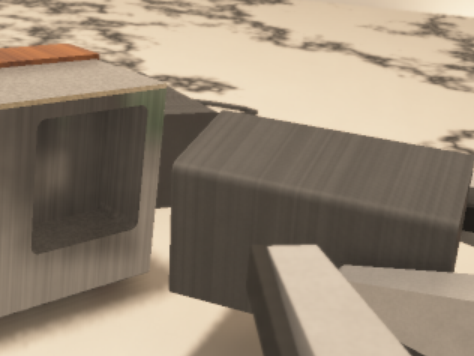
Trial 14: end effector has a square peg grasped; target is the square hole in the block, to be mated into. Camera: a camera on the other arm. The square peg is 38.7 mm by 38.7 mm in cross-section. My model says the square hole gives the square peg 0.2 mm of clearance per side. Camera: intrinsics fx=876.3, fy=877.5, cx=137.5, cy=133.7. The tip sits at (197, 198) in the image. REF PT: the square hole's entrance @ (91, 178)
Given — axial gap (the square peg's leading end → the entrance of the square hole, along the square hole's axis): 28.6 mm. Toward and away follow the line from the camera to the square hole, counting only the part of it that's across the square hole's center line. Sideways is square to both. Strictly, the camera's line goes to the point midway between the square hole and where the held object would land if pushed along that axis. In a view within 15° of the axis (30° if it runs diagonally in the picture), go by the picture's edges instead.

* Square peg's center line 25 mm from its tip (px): (287, 218)
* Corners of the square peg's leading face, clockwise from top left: (224, 107), (218, 226), (168, 295), (171, 163)
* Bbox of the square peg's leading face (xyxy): [168, 107, 224, 295]
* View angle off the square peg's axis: 72.7°
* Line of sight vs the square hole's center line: 43.3°
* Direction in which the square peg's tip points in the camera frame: [-0.91, -0.18, 0.37]
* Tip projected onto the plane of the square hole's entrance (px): (129, 167)
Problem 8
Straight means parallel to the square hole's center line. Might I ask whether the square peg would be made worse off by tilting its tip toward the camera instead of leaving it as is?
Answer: Yes
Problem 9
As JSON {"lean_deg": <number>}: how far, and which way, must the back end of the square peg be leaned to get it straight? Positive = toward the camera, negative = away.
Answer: {"lean_deg": 22.0}
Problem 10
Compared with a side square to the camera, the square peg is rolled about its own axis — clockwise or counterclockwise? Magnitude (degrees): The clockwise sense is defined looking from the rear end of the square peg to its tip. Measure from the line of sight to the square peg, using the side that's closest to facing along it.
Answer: 30.7° counterclockwise
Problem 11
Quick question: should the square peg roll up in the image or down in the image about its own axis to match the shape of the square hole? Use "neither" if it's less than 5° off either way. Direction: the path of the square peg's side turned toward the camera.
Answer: Up
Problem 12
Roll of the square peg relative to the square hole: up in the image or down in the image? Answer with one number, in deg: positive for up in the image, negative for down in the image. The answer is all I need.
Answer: -9.5
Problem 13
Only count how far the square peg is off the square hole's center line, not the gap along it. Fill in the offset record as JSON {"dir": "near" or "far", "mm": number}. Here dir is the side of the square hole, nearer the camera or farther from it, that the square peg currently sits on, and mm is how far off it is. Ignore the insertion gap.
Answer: {"dir": "far", "mm": 12}
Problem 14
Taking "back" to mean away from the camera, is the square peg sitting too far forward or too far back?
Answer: too far back
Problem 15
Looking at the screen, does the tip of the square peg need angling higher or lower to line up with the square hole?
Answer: Higher
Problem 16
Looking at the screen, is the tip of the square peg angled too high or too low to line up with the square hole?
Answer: Too low
